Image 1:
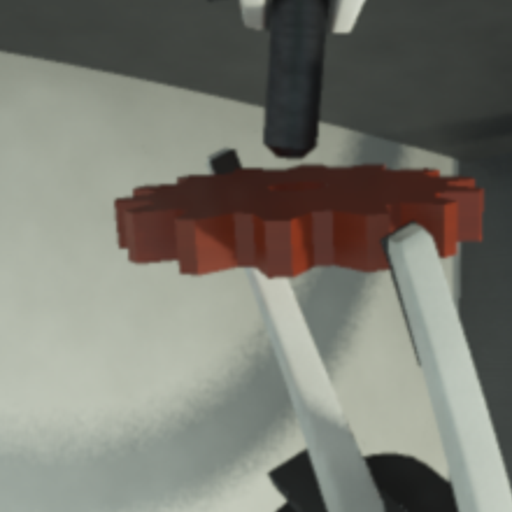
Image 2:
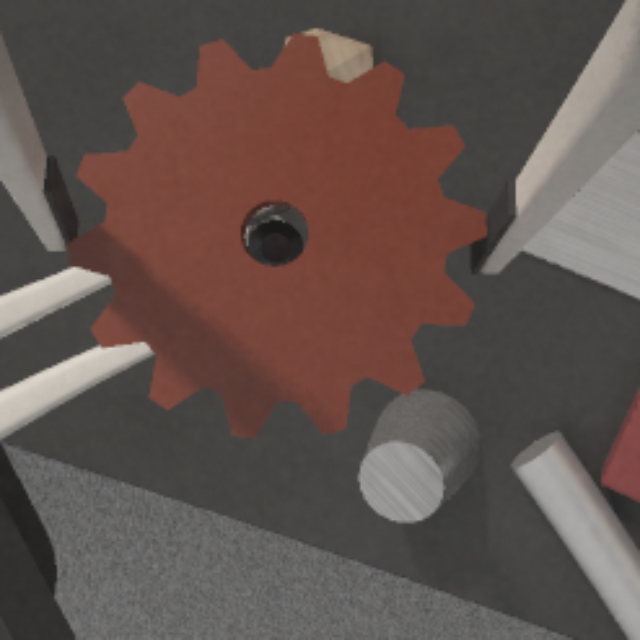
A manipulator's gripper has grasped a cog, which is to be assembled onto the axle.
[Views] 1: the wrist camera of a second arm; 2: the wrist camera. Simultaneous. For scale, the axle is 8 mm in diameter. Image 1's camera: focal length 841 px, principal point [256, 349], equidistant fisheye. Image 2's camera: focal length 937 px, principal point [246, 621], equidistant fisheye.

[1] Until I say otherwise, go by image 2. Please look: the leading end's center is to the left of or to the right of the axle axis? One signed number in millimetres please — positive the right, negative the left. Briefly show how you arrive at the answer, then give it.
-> Leading end at [277, 236], axle at [275, 248]
Gap along the axis ≈ 4.5 mm
Pushed straight on, it lands at [276, 235]
Its miss has a component of 0.7 px to the right
Scale that way ≈ 7.17 px/mm
Offset = 0.7 / 7.17 = 0.1 mm
Answer: 0.1

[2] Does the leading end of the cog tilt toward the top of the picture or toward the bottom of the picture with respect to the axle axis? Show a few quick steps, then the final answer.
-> Leading end at [277, 236]
10 mm back along its center line: [272, 231]
If it were straight, that would be at [279, 238]
The difference has a component of 7.0 px toward the top of the picture
At about 7.82 px/mm, that's 7.0 / 7.82 = 0.9 mm
Its rear end leans asin(0.9 / 10) = 5° that way, so its leading end points toward the bottom of the picture
Answer: Down

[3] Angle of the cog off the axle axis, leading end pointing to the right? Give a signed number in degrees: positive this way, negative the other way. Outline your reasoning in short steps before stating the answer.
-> Leading end at [277, 236]
10 mm back along its center line: [272, 231]
If it were straight, that would be at [279, 238]
The difference has a component of 6.9 px to the left
At about 8.04 px/mm, that's 6.9 / 8.04 = 0.9 mm
Its rear end leans asin(0.9 / 10) = 5° that way, so its leading end points to the right
Answer: 5
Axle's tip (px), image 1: [289, 156]
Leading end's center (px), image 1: [297, 186]
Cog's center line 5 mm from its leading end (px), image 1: [299, 219]
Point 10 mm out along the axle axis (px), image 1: [284, 222]
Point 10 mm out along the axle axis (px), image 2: [277, 251]
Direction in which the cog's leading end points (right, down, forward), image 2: [0.09, -0.34, 0.94]
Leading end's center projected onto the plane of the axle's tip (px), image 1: [300, 156]
